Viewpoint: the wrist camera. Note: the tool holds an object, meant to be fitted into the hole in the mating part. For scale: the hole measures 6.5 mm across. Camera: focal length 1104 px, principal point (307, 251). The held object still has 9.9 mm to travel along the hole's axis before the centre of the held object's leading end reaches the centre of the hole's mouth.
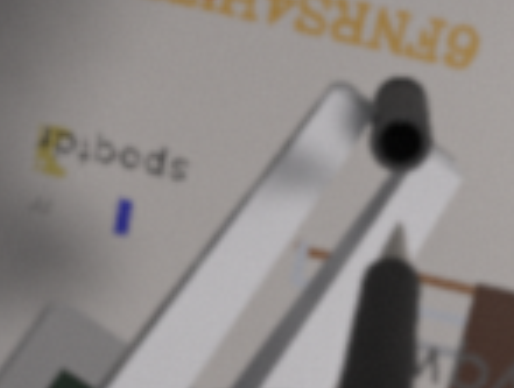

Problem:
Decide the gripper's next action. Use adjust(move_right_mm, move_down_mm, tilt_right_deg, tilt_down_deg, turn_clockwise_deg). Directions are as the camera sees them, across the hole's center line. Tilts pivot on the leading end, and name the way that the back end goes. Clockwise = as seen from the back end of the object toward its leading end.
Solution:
adjust(-0.1, -9.3, 2, 0, 0)
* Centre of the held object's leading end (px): (399, 225)
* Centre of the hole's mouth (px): (400, 142)
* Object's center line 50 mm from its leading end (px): (376, 383)
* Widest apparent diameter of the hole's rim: 46 px
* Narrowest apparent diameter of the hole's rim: 44 px
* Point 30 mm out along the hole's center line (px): (401, 199)
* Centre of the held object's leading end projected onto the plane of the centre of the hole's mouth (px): (399, 205)
